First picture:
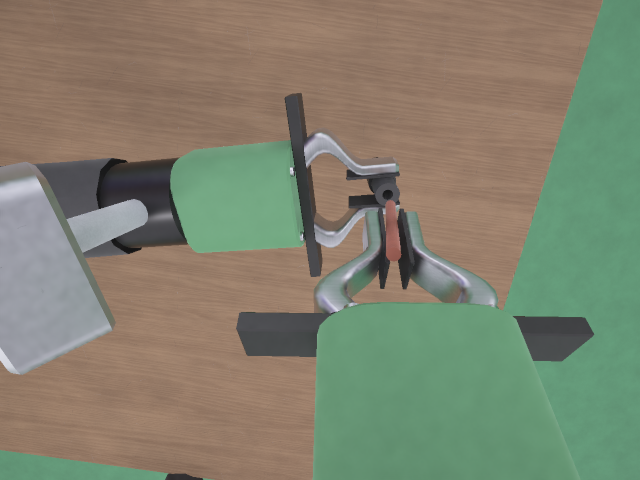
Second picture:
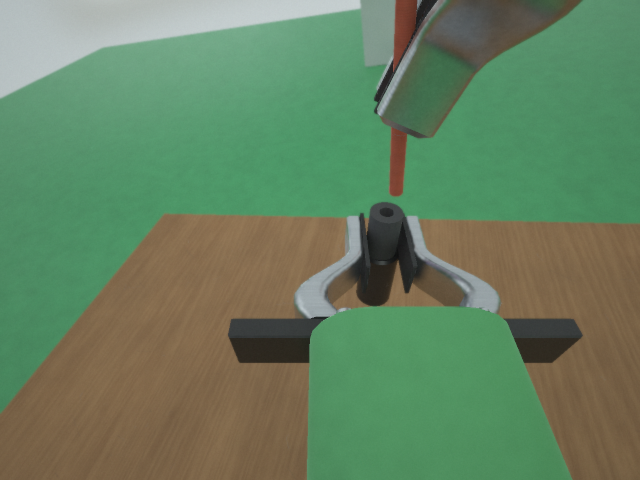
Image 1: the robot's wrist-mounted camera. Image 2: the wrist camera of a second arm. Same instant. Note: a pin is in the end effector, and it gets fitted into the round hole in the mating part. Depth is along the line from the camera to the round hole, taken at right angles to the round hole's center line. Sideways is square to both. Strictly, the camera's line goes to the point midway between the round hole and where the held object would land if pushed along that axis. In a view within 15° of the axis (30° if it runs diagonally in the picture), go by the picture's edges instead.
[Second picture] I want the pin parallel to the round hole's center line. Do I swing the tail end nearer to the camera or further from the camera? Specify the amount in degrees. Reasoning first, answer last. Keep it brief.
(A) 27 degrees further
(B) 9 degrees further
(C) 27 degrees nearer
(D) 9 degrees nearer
If it were straight, the pin would be seen about 55° from end-on
It's seen about 46° from end-on
Its tail end leans 55 - 46 = 9° nearer to the camera, so its tip points further from the camera
Answer: B
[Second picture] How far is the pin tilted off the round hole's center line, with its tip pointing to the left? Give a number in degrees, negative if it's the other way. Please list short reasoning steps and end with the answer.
Tip at (395, 191)
50 mm back along its center line: (404, 28)
If it were straight, that would be at (428, 16)
The difference has a component of 21.1 px to the left
At about 4.49 px/mm, that's 21.1 / 4.49 = 4.7 mm
Its tail end leans asin(4.7 / 50) = 5° that way, so its tip points to the right
Answer: -5
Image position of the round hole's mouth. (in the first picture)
(387, 194)
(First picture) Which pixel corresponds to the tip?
(390, 204)
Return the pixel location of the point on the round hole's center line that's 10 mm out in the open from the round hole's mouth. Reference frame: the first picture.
(390, 202)
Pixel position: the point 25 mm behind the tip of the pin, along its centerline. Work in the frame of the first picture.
(391, 220)
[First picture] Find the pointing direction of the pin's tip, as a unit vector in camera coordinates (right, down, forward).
[0.17, -0.34, 0.92]
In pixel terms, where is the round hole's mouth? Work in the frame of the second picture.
(386, 212)
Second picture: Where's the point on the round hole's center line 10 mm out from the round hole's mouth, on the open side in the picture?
(390, 188)
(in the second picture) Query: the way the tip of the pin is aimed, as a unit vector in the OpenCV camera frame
[0.13, 0.62, 0.78]
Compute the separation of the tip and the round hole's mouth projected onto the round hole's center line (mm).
8.8
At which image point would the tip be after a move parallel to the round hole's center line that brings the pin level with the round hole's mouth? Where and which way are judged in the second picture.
(392, 212)
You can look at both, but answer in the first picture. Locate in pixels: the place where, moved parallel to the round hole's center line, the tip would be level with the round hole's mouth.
(387, 198)
